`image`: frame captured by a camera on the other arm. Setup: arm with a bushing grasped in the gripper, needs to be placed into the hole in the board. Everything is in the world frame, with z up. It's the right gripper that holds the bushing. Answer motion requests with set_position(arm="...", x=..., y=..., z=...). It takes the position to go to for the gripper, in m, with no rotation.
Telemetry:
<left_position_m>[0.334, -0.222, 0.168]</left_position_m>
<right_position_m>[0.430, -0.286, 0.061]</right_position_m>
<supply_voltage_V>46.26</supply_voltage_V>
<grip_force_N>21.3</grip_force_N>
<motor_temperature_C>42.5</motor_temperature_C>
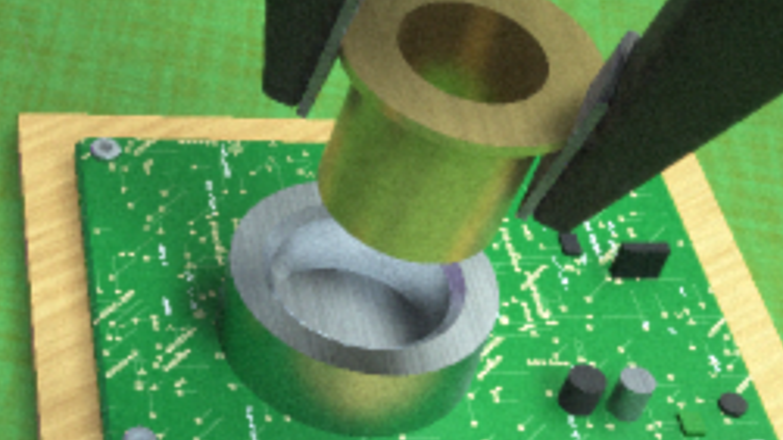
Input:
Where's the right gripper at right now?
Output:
[0.430, -0.286, 0.061]
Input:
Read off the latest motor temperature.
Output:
42.5 C
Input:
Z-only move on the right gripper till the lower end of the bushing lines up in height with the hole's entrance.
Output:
set_position(arm="right", x=0.430, y=-0.286, z=0.037)
